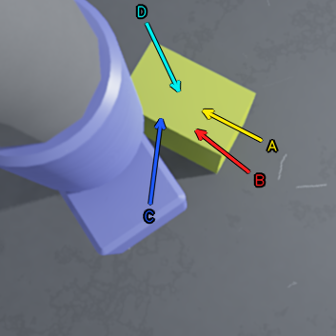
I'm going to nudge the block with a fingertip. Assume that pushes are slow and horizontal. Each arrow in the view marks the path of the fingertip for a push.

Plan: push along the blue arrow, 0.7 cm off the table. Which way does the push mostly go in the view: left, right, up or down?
up

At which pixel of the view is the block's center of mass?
(187, 113)

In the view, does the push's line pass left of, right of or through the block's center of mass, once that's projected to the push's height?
Left of it

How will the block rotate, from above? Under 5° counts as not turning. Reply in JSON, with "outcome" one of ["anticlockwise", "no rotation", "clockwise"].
{"outcome": "clockwise"}
